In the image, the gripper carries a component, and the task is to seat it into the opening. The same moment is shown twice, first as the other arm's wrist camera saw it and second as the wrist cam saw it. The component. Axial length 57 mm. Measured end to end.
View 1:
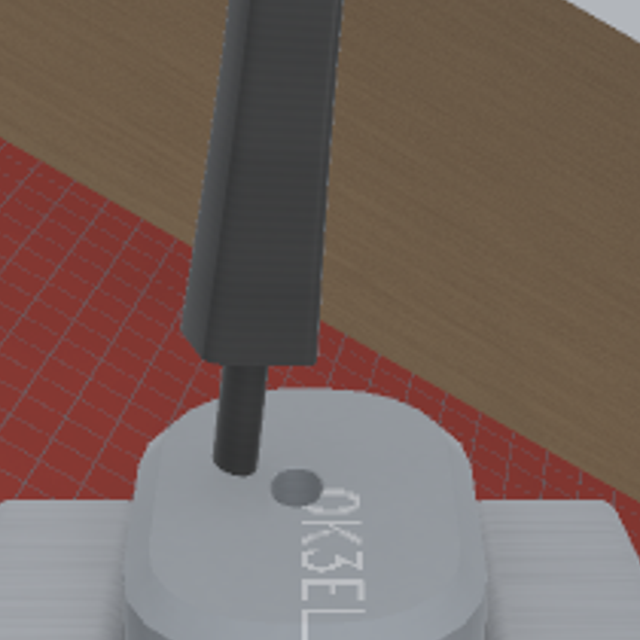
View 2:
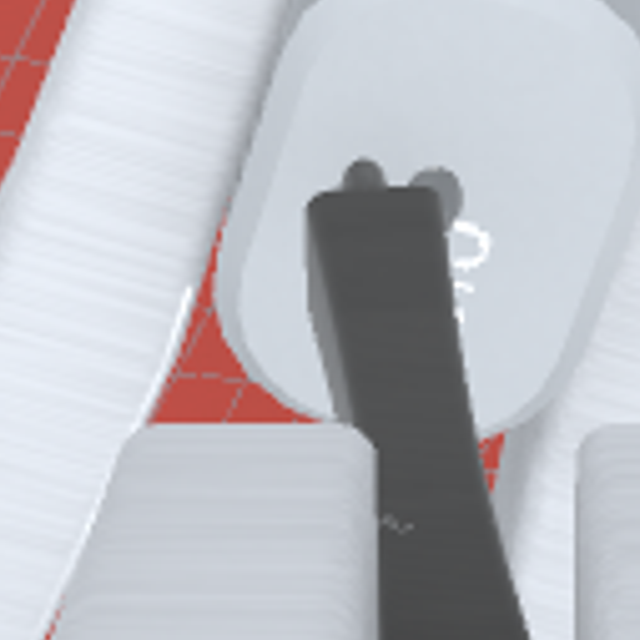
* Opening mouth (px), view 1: (296, 486)
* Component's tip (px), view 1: (234, 464)
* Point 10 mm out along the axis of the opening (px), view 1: (296, 327)
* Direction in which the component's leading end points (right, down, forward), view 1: [-0.11, 0.97, 0.22]
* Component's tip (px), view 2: (363, 192)
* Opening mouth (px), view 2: (430, 205)
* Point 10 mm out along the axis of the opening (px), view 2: (419, 313)
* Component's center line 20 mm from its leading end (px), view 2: (398, 380)
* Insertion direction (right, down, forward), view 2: [0.04, -0.42, 0.91]
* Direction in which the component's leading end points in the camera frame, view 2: [-0.11, -0.32, 0.94]
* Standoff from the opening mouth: 1.2 mm
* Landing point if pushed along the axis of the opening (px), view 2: (365, 180)
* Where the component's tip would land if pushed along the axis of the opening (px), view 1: (234, 483)
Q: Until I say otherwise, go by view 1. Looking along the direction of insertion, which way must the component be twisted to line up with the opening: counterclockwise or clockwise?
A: clockwise
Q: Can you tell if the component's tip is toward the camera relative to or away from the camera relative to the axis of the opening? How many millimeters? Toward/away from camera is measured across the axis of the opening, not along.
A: 0.5 mm away
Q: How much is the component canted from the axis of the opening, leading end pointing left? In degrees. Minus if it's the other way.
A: 7
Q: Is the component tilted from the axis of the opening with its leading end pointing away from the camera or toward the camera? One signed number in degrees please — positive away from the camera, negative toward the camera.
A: -8
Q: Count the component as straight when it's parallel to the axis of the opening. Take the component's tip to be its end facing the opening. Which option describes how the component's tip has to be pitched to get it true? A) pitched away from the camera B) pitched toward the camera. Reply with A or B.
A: A
